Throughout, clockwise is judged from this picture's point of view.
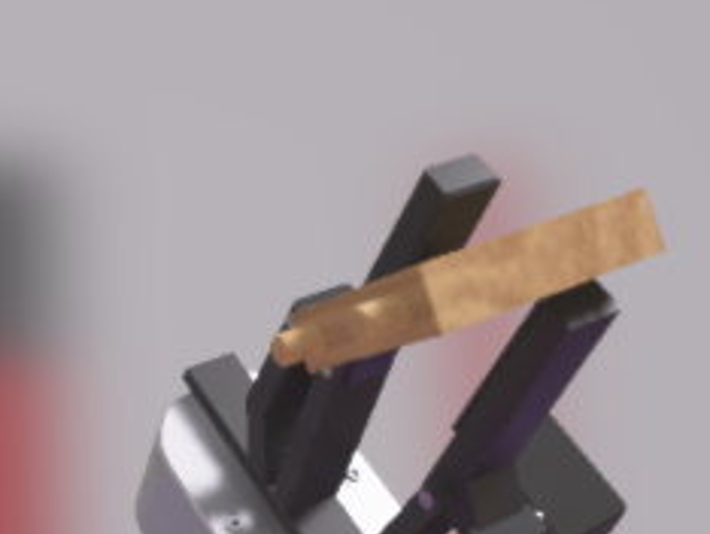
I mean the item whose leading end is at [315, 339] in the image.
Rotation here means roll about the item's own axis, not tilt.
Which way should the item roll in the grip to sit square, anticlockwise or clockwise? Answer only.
Anticlockwise
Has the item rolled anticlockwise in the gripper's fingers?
No
